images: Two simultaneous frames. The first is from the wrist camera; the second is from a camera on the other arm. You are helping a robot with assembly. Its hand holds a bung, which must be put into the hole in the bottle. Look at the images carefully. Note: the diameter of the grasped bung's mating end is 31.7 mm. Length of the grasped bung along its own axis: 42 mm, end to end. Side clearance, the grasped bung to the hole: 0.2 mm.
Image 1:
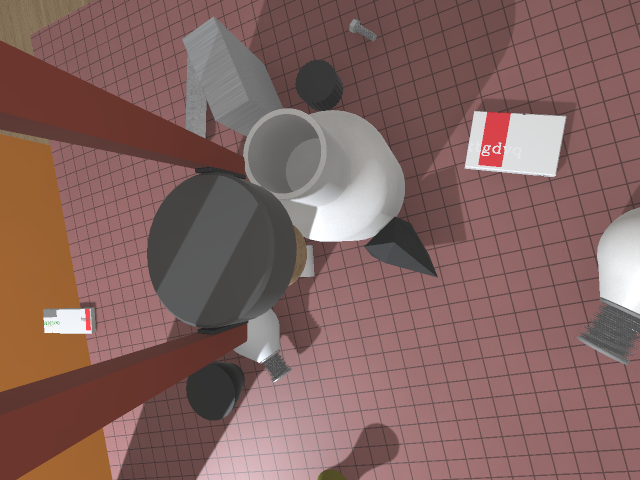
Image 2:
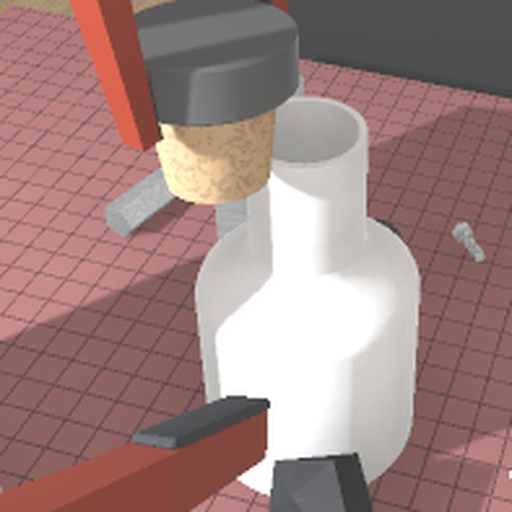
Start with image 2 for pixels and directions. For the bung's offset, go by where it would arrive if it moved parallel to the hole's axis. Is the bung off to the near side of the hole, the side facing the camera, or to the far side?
near
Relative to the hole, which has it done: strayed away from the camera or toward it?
toward
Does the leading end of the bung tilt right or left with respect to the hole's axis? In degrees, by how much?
Right, 1°
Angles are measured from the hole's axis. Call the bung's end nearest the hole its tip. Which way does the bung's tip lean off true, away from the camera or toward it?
Toward
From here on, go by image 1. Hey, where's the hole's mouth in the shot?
(283, 153)
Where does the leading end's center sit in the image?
(275, 254)
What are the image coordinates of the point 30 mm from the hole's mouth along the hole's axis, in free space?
(247, 135)
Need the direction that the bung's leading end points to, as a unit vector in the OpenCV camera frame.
[0.38, 0.07, 0.92]
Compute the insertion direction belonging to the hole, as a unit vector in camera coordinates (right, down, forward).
[0.31, -0.01, 0.95]
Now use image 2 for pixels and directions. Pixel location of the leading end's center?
(219, 176)
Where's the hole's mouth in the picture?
(305, 130)
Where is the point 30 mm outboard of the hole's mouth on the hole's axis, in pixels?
(303, 43)
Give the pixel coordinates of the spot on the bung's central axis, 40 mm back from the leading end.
(205, 35)
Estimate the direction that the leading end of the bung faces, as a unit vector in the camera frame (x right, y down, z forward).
[-0.03, 0.88, 0.48]
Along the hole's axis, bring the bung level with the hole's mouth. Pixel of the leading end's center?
(221, 205)
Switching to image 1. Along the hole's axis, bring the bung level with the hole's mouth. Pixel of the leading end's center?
(285, 253)
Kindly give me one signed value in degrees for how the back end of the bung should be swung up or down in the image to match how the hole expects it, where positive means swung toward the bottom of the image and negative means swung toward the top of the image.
+3°
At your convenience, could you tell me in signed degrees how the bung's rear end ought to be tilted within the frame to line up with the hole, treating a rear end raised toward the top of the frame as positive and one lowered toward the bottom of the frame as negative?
-3°
